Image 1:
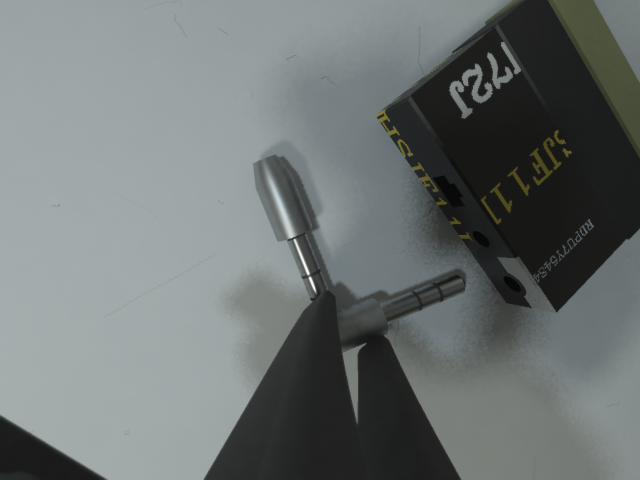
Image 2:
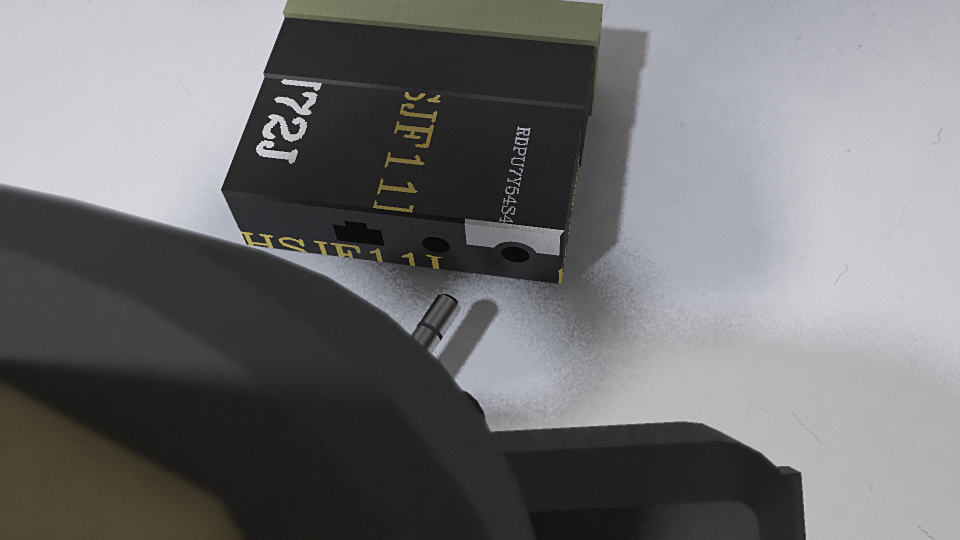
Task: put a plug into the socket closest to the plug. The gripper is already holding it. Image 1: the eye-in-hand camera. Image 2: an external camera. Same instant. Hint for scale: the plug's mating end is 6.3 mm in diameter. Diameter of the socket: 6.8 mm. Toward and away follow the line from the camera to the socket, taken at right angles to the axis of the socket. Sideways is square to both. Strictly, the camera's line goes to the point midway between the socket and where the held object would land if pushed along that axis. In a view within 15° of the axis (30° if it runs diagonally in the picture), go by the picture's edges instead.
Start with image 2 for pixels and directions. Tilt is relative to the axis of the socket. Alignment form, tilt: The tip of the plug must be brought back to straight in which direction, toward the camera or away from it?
The tip must be brought back 5° away from the camera.

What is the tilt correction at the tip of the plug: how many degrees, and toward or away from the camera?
5° away from the camera

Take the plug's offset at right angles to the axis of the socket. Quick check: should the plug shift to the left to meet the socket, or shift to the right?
It should shift to the left.

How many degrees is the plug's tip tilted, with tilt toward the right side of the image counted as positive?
20°

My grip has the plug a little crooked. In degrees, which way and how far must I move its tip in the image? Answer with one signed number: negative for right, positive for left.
20°

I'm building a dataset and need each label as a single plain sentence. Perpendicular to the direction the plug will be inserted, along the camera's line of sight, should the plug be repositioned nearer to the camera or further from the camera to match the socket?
It should be repositioned further from the camera.

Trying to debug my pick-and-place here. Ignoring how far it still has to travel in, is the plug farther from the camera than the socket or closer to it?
Closer

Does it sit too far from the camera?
No.
